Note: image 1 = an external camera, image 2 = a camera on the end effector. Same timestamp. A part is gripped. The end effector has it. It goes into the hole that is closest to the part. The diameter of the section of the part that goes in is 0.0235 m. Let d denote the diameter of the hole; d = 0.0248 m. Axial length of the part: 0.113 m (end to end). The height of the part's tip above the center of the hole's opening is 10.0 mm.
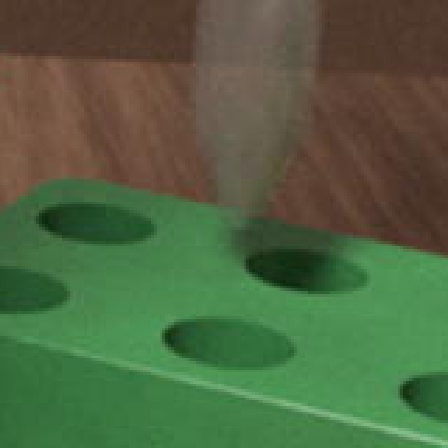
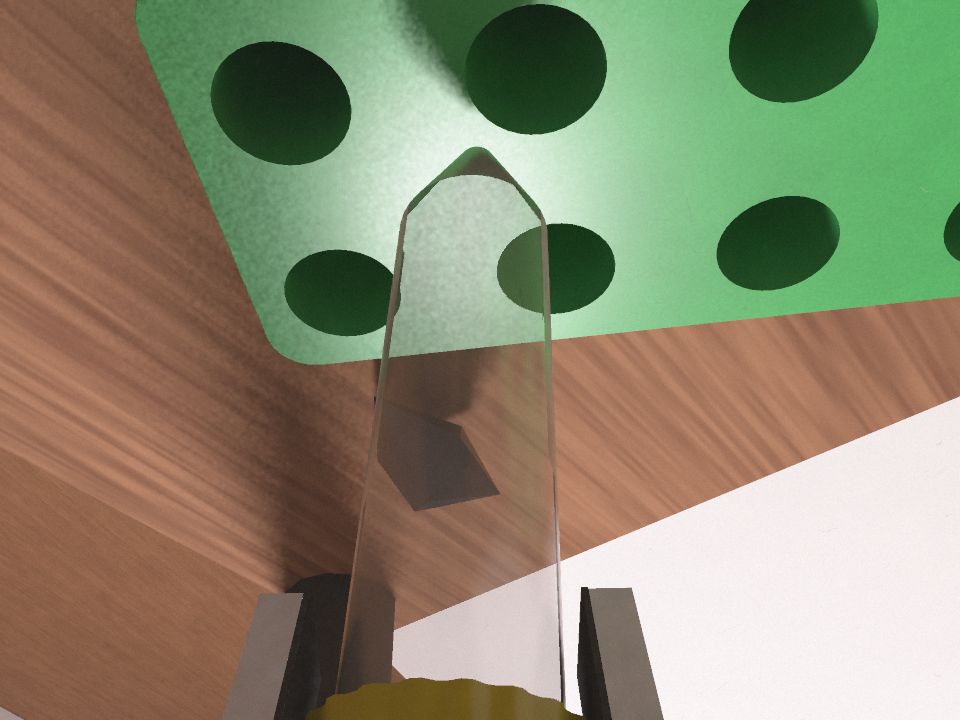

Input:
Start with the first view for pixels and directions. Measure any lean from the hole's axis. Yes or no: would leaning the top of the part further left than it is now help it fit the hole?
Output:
no
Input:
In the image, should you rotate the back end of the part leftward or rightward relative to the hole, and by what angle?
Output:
Rightward, 2°
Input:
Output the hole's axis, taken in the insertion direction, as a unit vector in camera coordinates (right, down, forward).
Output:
[-0.08, 0.87, 0.50]
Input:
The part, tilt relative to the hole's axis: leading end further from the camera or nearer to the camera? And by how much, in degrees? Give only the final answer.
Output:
1° nearer
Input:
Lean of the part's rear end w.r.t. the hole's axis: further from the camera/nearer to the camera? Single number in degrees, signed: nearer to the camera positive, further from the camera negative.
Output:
-1
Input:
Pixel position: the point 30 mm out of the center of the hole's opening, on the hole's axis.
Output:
(327, 124)
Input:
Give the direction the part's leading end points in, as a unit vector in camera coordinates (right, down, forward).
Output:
[-0.04, 0.88, 0.48]
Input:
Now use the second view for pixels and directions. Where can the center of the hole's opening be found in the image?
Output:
(535, 72)
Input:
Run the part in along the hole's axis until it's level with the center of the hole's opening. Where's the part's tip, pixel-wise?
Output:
(476, 129)
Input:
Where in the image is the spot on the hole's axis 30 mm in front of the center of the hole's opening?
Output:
(547, 172)
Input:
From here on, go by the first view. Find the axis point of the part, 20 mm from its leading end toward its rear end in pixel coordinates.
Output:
(250, 123)
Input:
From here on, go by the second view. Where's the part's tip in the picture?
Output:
(477, 160)
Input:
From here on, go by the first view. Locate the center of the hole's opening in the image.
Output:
(305, 271)
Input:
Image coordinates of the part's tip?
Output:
(240, 224)
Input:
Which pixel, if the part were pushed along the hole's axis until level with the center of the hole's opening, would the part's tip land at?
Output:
(234, 272)
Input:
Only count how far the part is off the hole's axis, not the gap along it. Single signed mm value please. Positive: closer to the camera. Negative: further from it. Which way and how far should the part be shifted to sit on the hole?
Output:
-6.0
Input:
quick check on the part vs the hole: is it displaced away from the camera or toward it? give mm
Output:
toward the camera, 6.0 mm
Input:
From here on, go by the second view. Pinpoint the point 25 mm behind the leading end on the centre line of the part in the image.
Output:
(472, 252)
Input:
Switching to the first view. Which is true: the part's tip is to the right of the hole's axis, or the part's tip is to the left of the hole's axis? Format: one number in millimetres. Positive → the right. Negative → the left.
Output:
-14.0
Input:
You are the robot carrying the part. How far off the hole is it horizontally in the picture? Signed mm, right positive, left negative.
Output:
-14.0 mm
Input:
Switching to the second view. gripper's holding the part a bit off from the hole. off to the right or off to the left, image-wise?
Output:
to the left
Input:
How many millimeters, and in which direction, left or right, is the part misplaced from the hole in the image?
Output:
11.2 mm, left
